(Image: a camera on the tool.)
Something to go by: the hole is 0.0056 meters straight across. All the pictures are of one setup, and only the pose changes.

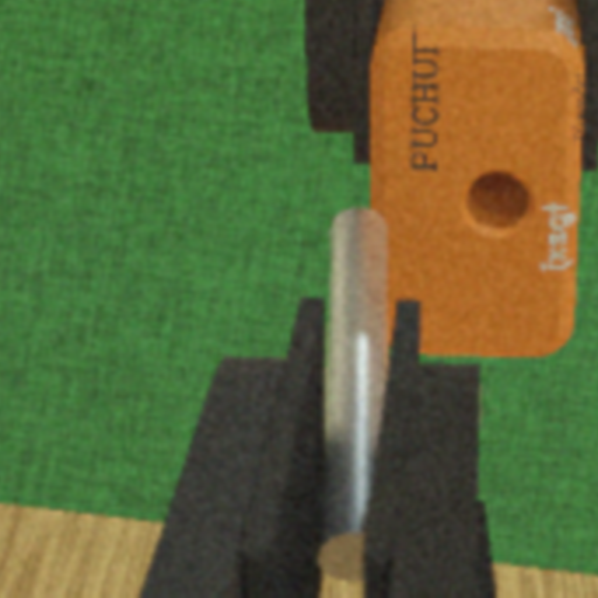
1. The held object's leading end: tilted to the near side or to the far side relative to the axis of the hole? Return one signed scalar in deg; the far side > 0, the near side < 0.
-10

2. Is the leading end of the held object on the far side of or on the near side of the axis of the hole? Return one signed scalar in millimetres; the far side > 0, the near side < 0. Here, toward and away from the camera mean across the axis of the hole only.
+2.1

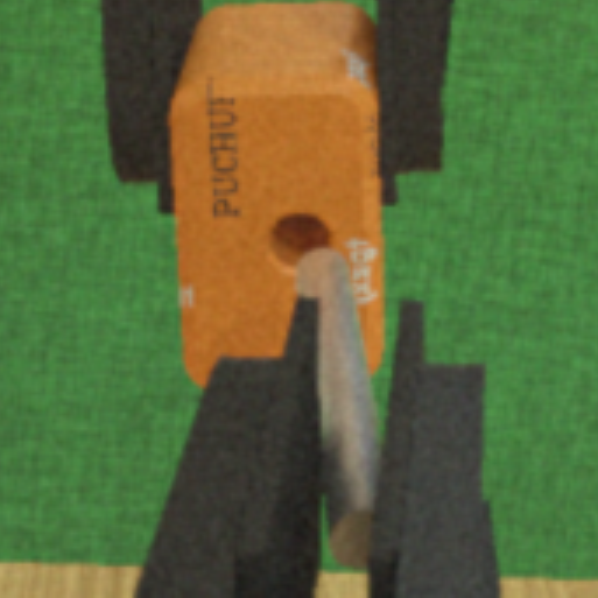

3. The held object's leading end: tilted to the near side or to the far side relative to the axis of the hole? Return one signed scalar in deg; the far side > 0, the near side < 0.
+1

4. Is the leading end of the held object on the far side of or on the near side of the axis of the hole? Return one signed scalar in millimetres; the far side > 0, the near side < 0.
-1.3

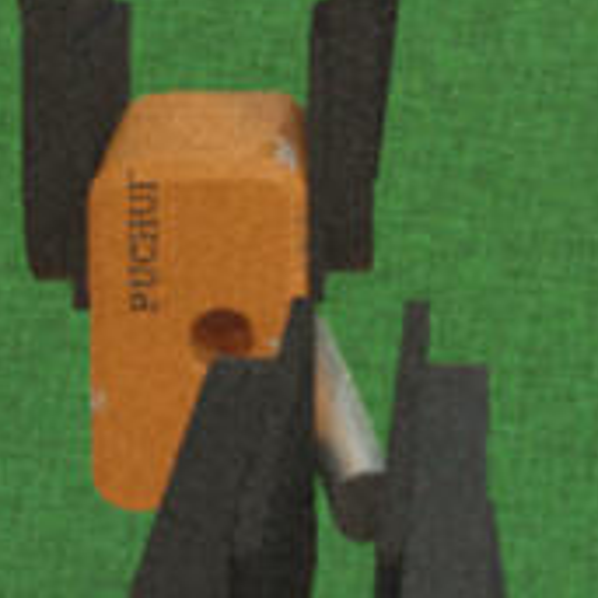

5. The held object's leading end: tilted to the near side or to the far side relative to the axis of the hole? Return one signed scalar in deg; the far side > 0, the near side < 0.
+10

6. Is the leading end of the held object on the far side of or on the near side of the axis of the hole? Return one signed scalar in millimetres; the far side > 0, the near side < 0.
-1.0

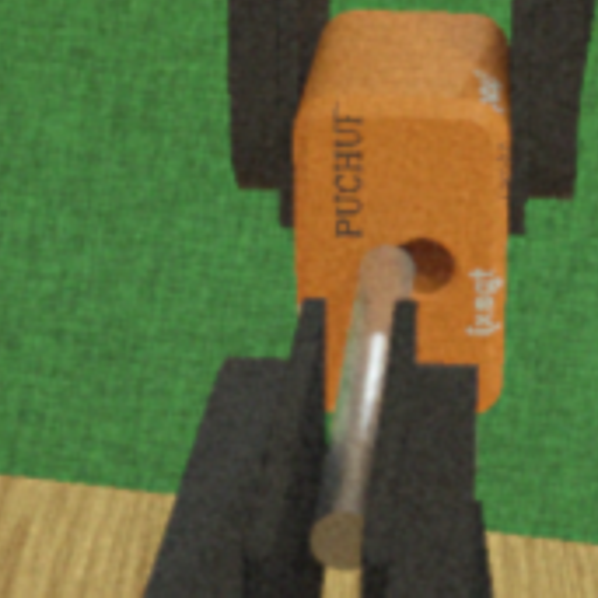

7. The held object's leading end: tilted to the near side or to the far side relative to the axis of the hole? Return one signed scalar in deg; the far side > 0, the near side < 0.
+2

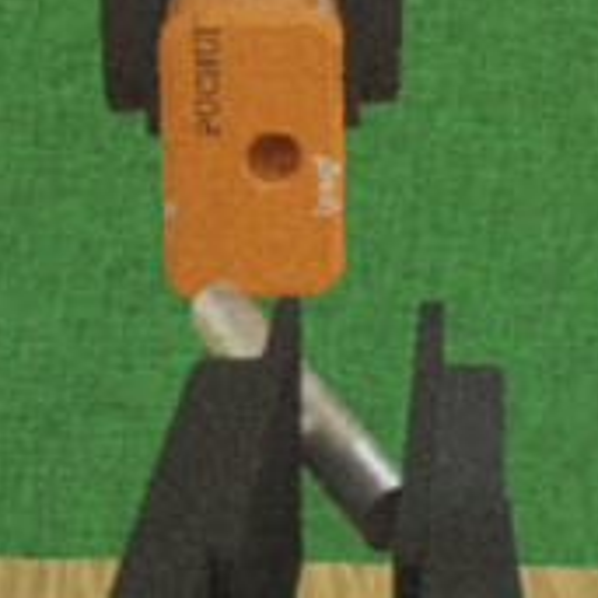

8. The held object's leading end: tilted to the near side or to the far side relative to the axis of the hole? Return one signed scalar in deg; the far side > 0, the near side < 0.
+6

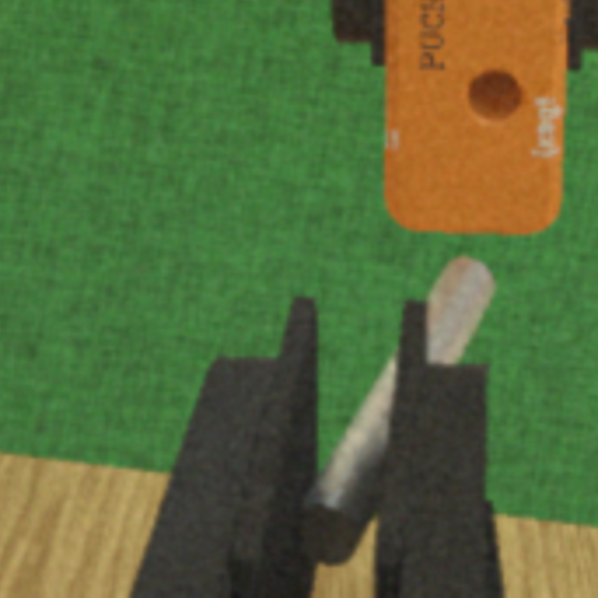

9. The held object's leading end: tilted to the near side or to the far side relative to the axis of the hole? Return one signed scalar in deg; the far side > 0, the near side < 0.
+1

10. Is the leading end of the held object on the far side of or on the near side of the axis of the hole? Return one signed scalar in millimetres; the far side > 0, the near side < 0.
+5.0

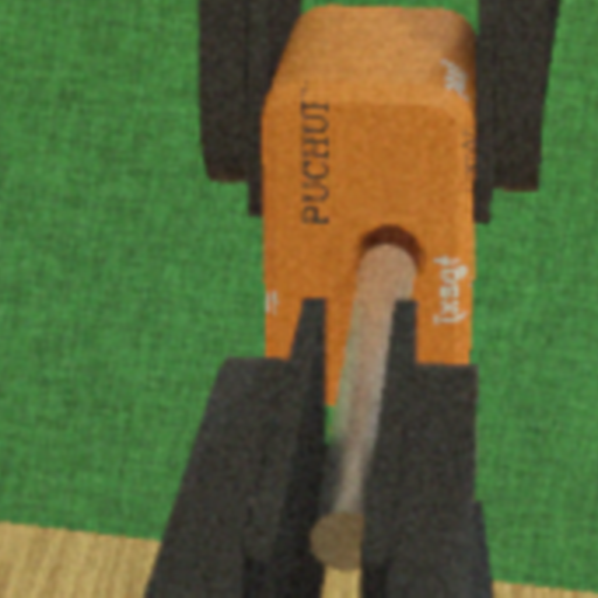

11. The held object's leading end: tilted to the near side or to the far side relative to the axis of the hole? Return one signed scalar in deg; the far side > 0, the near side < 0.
0

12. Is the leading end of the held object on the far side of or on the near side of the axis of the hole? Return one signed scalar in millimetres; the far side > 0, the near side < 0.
0.0

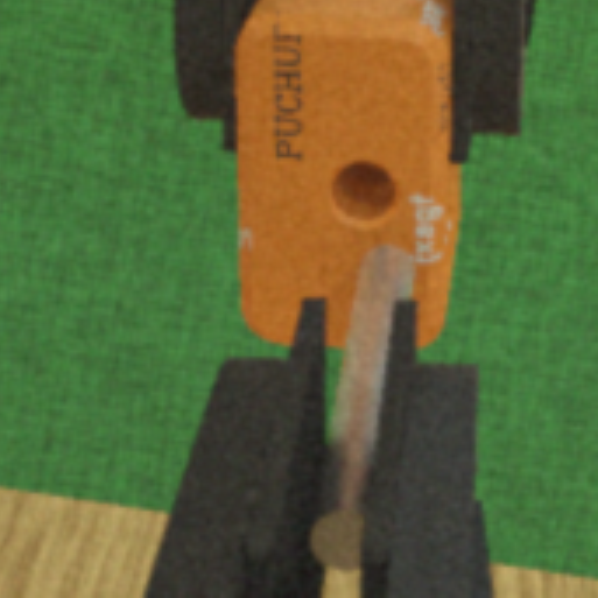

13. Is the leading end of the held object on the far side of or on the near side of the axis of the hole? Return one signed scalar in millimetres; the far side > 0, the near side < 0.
+5.7
